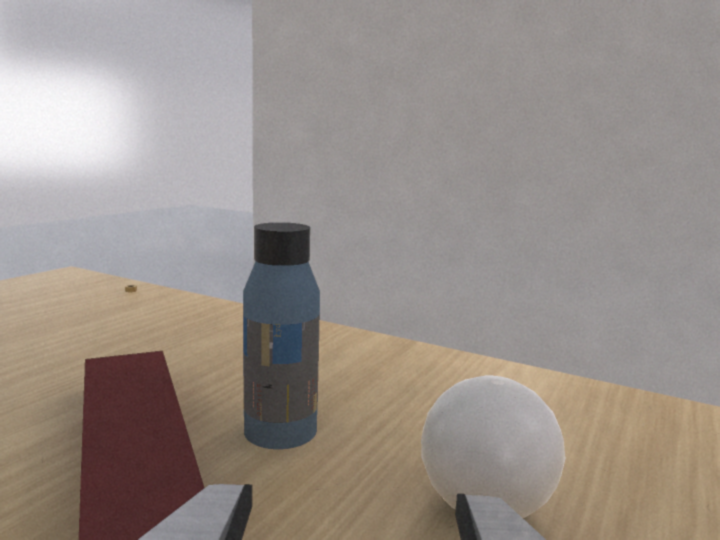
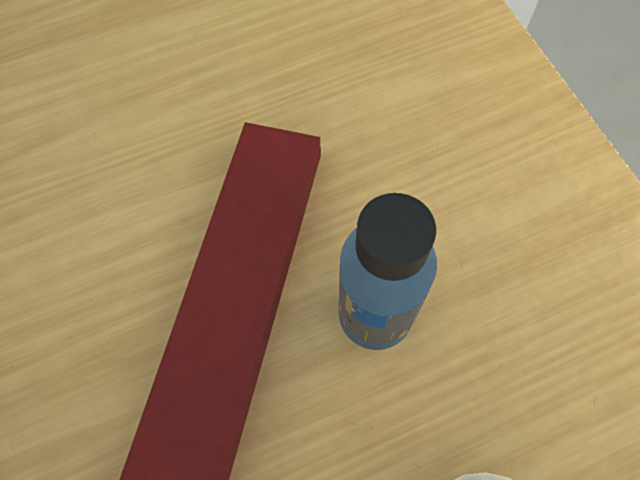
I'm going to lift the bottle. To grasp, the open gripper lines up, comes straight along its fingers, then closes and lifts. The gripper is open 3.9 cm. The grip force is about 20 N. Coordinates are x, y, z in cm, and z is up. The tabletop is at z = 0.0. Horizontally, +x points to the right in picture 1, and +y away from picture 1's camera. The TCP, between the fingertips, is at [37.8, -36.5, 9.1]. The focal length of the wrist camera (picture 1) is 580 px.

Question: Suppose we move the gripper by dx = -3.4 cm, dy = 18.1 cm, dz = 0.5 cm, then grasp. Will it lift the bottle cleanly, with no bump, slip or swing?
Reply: No

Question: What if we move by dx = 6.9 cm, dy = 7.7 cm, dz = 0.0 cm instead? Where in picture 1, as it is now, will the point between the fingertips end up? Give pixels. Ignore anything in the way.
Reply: [569, 359]

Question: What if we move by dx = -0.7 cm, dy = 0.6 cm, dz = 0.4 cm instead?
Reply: [321, 461]
